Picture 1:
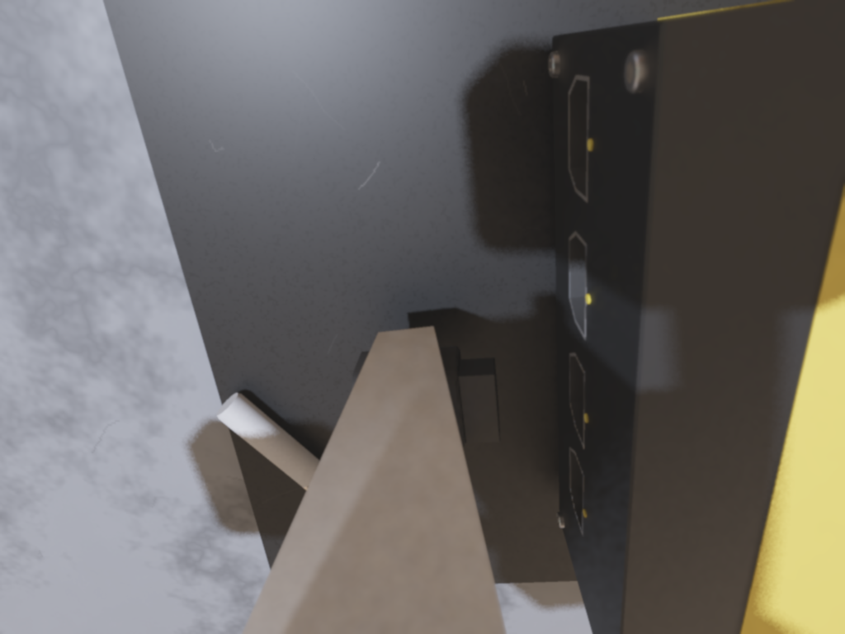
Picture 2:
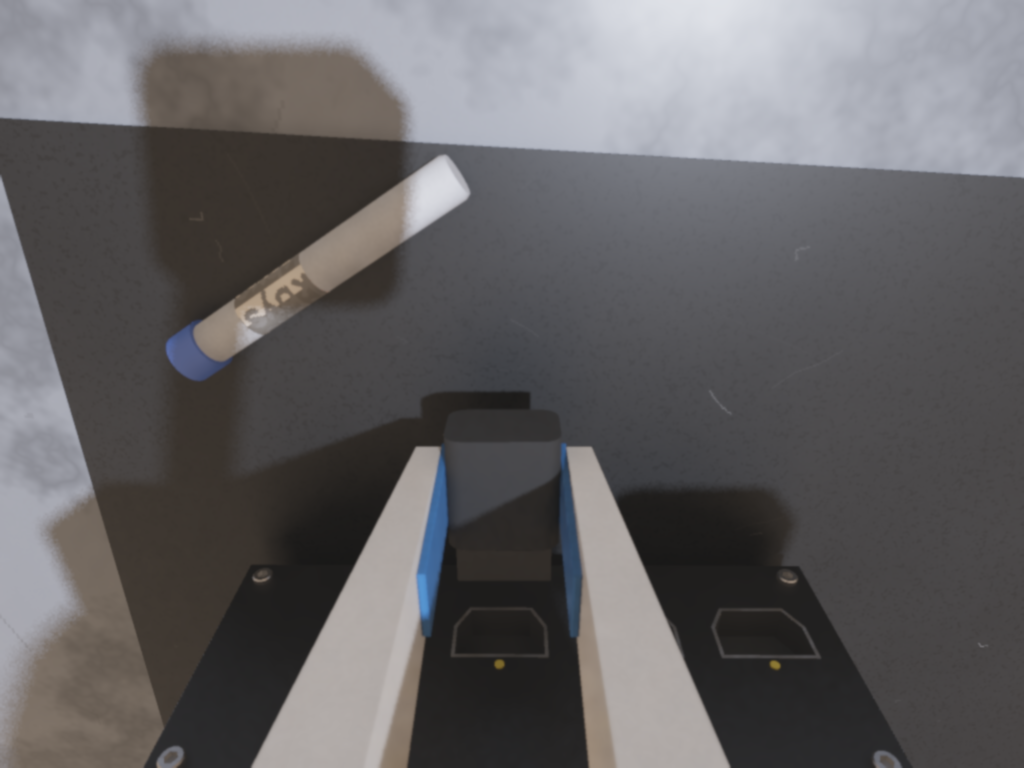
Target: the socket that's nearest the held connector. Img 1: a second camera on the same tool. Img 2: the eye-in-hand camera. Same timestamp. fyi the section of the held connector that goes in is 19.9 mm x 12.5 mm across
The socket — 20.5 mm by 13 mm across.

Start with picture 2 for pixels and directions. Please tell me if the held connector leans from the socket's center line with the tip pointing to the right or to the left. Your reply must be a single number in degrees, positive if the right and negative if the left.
0
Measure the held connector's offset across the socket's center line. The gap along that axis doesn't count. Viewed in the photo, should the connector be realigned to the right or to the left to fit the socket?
Left
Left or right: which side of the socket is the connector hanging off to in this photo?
right
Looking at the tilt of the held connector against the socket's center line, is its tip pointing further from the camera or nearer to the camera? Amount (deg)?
5° nearer
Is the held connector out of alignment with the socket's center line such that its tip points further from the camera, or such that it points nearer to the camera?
nearer
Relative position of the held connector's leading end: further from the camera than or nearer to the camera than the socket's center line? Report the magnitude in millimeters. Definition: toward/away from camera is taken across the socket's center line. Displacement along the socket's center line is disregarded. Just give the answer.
1.7 mm further
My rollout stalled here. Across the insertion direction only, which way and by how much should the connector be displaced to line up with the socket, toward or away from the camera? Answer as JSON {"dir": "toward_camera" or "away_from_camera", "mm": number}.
{"dir": "toward_camera", "mm": 1.7}
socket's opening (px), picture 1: x=576, y=394
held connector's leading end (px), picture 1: x=497, y=394
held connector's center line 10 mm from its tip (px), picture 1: x=457, y=396
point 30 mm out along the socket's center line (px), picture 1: x=455, y=406
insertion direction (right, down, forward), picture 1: [0.99, -0.11, -0.07]
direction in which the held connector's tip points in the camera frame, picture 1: [0.99, -0.07, -0.15]
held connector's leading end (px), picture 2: x=504, y=563
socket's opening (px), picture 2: x=500, y=631
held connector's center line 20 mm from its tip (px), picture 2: x=503, y=485
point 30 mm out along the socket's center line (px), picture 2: x=498, y=530
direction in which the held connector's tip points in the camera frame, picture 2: [0.01, 0.93, 0.37]
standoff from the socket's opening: 19.2 mm
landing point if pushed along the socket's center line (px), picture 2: x=505, y=625
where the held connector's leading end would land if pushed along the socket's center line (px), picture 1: x=574, y=386
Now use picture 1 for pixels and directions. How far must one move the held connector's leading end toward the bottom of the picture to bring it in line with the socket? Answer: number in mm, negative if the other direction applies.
2.0
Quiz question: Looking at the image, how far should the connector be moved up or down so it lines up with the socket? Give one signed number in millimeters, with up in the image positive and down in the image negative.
-2.0 mm
